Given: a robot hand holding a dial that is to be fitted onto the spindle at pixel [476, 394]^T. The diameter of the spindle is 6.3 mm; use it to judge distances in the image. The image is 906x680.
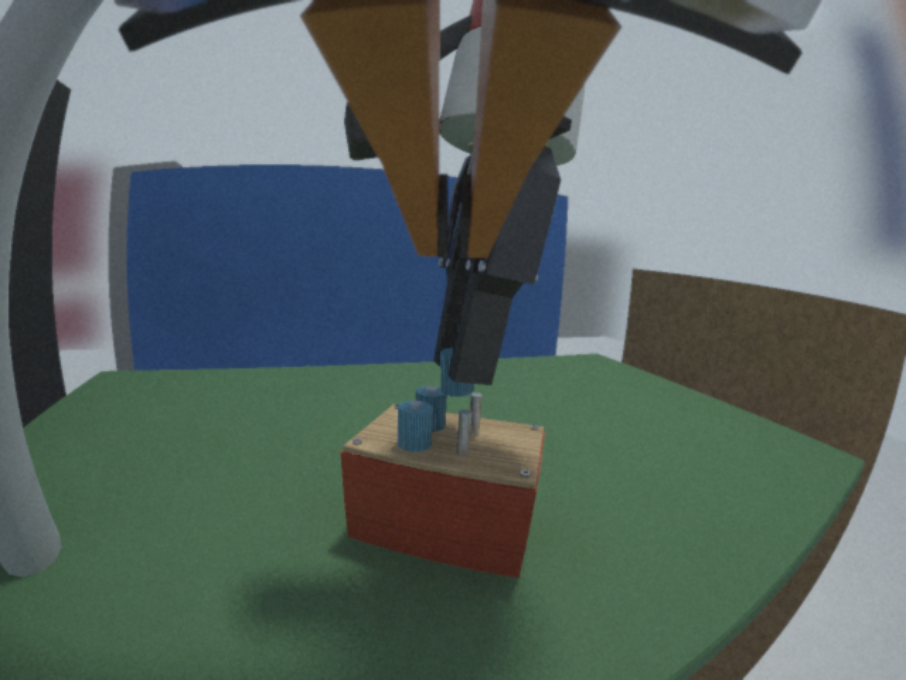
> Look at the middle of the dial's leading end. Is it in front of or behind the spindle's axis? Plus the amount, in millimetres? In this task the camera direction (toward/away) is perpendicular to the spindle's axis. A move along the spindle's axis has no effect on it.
Hard to tell from this view: probably between 10.0 mm in front and 0.0 mm. A closer look or another angle would help.

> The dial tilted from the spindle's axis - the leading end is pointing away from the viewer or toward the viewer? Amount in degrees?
4° away

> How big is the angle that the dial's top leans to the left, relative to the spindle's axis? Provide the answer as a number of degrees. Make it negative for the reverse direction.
3

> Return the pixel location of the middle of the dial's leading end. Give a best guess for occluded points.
[457, 390]

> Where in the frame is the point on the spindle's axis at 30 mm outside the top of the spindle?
[480, 340]

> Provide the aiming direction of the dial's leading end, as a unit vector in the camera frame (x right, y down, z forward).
[0.00, 0.96, 0.27]

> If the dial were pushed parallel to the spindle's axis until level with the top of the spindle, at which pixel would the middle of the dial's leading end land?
[457, 395]

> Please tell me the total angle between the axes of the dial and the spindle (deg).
5
